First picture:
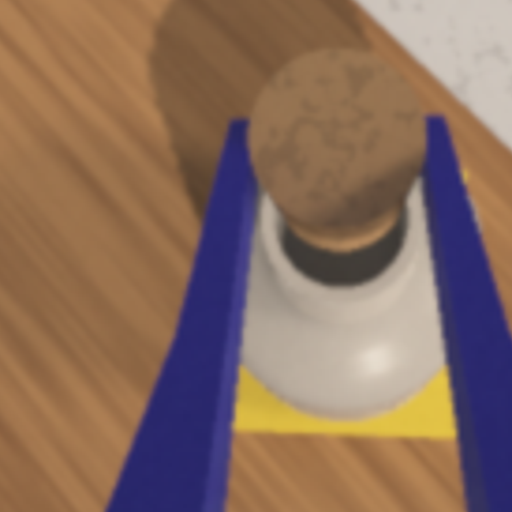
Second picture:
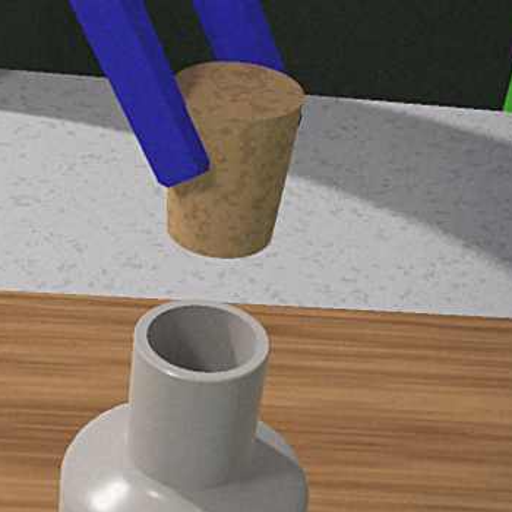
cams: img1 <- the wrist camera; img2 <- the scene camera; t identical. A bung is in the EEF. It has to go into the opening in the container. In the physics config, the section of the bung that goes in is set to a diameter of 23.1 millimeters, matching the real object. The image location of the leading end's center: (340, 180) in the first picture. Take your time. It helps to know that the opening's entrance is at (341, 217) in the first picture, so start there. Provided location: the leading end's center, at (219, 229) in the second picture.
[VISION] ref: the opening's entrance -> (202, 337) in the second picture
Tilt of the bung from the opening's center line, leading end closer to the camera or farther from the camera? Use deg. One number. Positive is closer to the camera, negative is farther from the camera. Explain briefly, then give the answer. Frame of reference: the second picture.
Leading end at (219, 229)
30 mm back along its center line: (237, 90)
If it were straight, that would be at (236, 91)
The difference has a component of 0.3 px farther from the camera
At about 2.35 px/mm, that's 0.3 / 2.35 = 0.1 mm
Its upper end leans asin(0.1 / 30) = 0° that way
Final answer: 0
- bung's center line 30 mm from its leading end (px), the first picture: (337, 135)
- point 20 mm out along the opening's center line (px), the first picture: (340, 195)
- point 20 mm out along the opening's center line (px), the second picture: (212, 259)
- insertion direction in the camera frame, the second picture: [-0.04, 0.79, 0.61]
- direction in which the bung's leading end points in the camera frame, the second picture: [-0.04, 0.79, 0.61]
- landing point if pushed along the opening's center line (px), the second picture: (205, 339)
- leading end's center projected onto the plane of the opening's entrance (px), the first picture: (341, 212)
